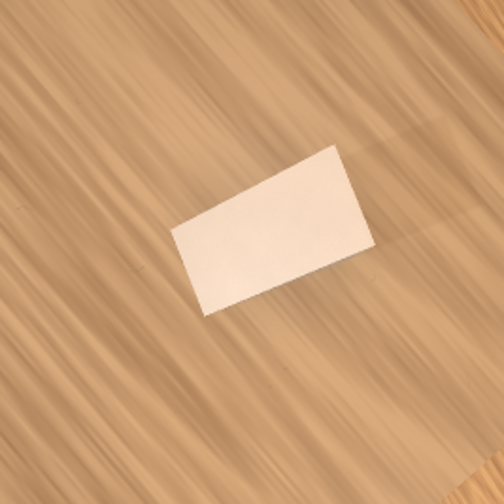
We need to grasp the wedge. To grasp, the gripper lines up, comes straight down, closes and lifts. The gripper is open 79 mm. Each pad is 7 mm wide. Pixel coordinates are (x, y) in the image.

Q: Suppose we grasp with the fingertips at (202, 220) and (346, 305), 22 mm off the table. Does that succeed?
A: No.
